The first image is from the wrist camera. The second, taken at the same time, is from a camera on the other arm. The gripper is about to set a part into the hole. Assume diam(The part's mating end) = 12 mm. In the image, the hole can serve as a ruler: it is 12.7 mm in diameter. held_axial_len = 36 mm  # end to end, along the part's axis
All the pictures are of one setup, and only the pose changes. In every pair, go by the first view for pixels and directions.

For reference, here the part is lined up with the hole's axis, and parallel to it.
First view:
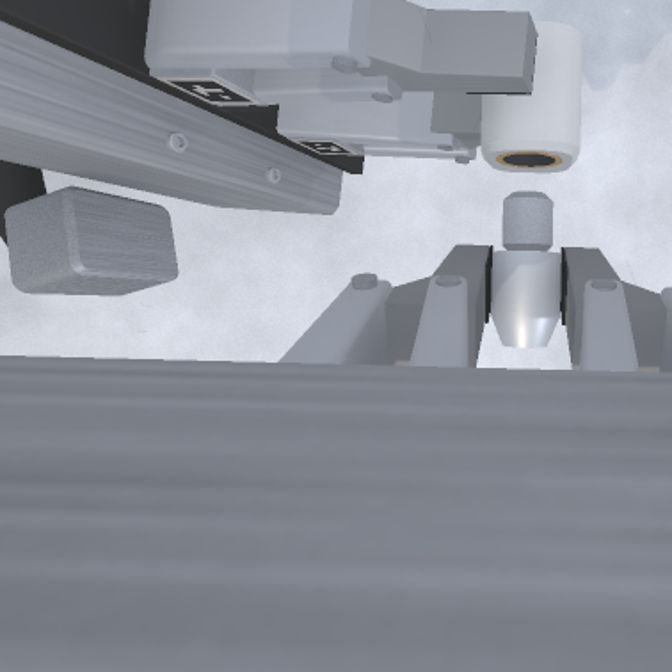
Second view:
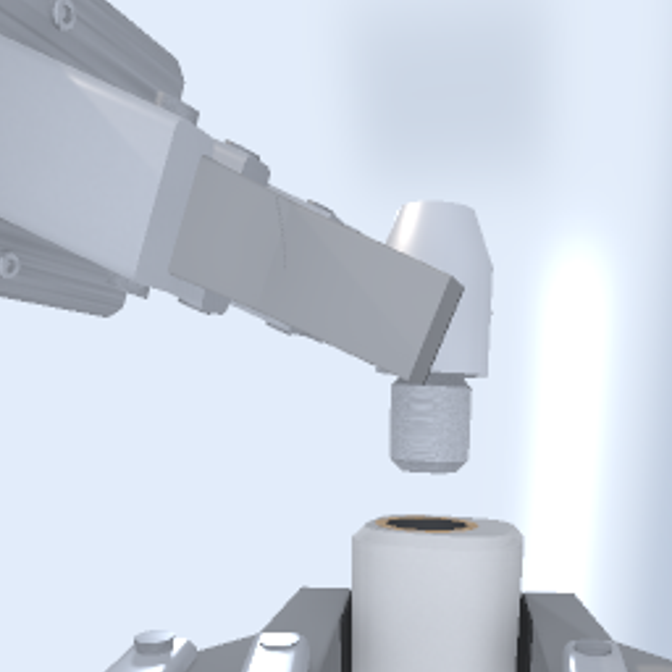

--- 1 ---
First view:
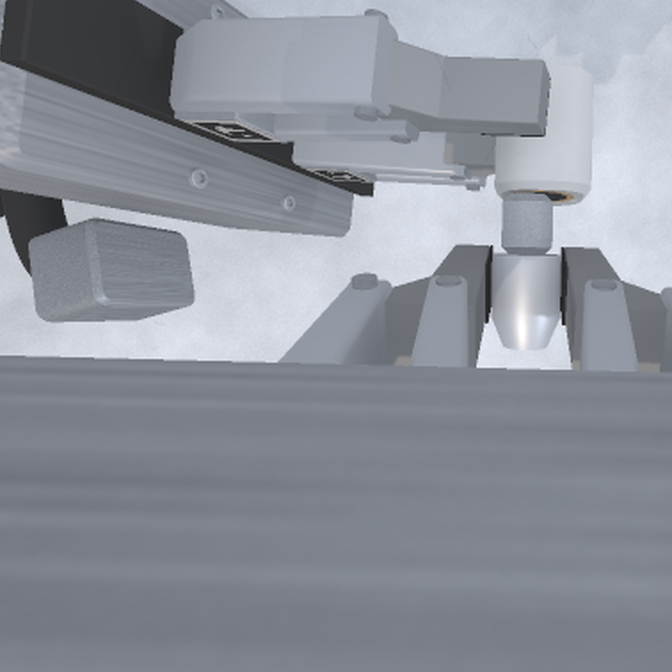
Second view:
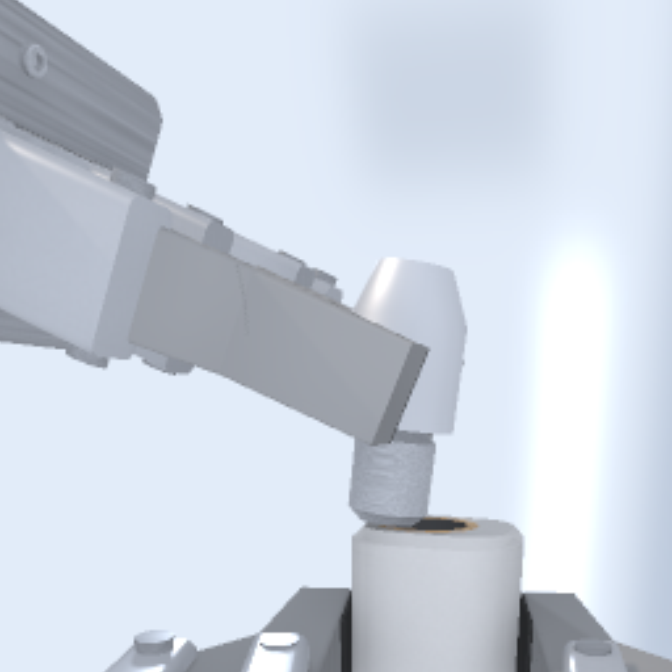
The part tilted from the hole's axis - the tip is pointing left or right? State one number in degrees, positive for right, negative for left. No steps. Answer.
-0.2

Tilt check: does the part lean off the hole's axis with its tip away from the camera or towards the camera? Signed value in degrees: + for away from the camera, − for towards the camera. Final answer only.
-5.7

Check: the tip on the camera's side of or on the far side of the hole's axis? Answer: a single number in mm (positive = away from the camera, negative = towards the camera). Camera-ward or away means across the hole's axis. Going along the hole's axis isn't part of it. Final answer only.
-5.6

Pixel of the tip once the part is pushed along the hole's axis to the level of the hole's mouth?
(527, 192)

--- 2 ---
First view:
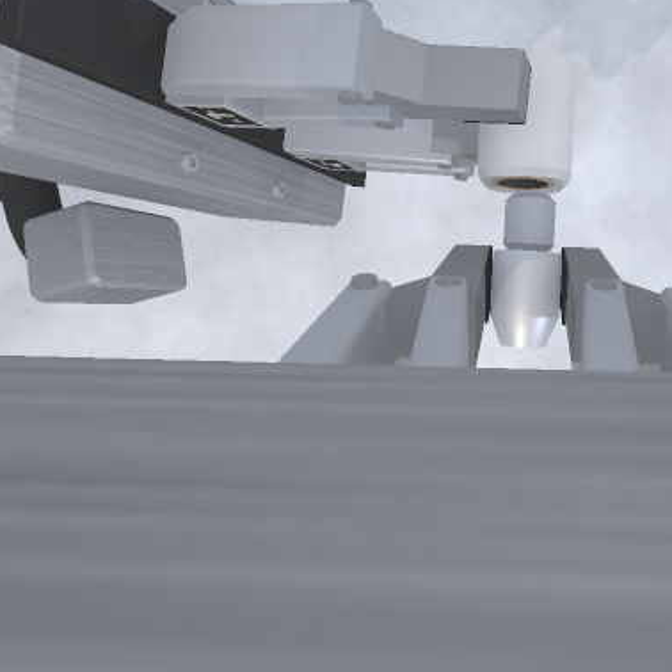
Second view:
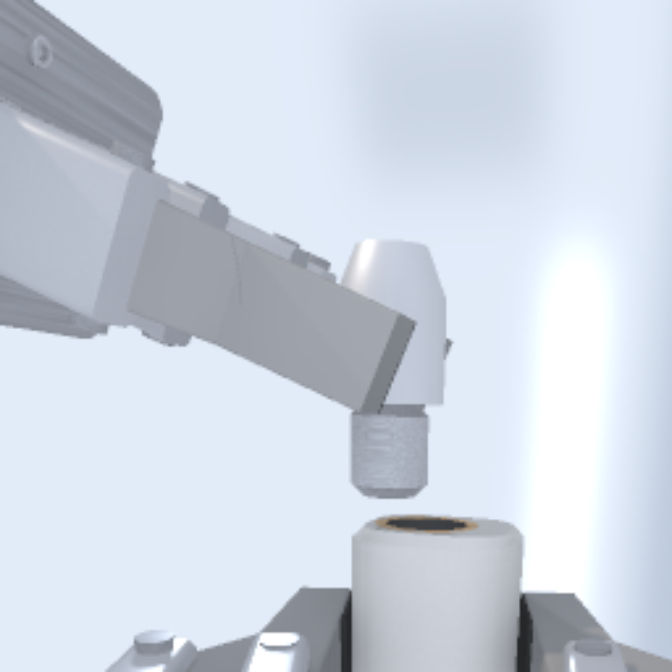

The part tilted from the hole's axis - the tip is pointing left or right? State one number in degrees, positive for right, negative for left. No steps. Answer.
1.3

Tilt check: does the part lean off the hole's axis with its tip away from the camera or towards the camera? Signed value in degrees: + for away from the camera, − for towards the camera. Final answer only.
0.1

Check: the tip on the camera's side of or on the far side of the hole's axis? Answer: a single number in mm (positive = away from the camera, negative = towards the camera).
-6.8

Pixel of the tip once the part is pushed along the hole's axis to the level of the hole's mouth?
(531, 178)
